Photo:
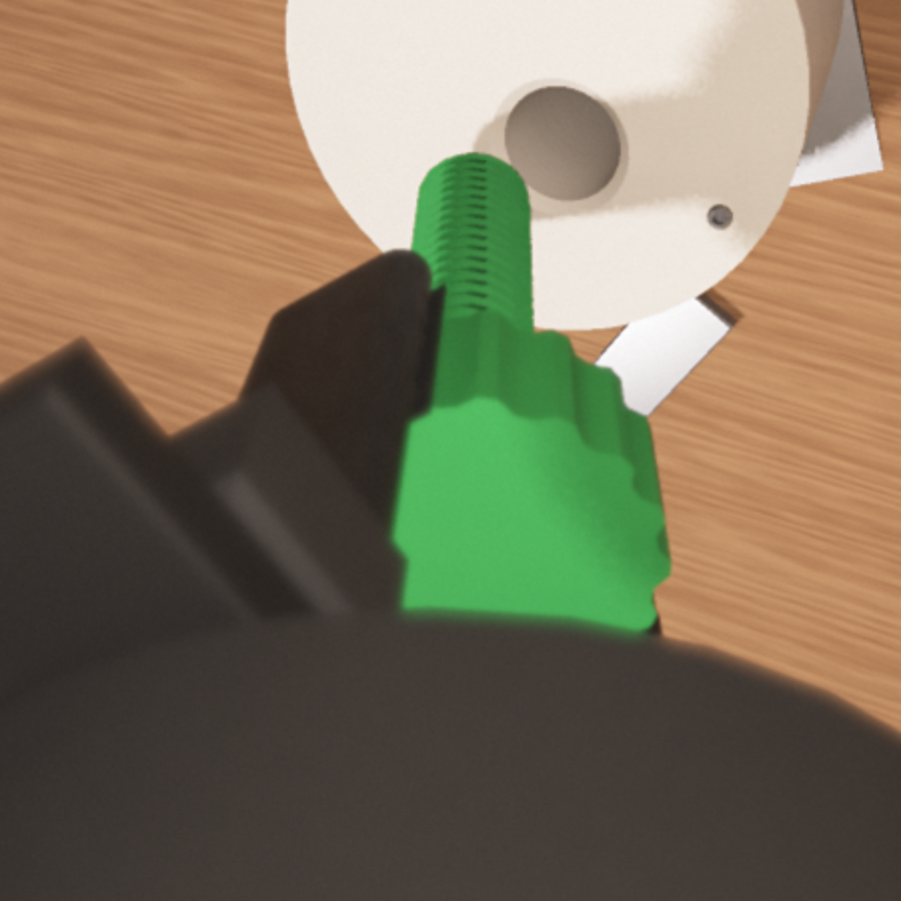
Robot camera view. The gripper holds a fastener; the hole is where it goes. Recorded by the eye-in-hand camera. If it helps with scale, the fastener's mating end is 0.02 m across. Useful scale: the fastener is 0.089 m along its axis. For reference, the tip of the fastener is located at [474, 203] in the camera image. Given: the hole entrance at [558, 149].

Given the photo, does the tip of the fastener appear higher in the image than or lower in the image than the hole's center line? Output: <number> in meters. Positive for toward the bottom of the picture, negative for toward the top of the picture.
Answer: 0.0074
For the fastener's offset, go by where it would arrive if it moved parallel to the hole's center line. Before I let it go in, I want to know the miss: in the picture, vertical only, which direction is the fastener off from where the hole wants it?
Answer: Down
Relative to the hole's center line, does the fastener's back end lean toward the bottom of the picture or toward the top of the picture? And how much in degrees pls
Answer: Down, 1°
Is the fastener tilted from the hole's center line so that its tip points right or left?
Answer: Left
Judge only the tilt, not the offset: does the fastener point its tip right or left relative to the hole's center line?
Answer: Left
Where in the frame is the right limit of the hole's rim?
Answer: [617, 157]
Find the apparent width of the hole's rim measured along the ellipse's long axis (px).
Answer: 123 px
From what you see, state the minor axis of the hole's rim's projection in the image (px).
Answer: 109 px
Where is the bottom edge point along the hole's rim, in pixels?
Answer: [557, 205]
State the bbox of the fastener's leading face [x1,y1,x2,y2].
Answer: [421, 154, 526, 249]
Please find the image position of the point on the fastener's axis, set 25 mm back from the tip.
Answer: [470, 277]
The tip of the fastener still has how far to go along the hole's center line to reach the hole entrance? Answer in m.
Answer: 0.0099 m
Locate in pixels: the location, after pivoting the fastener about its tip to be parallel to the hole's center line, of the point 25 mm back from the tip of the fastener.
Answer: [418, 270]
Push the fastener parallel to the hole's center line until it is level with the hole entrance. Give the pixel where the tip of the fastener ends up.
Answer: [493, 180]
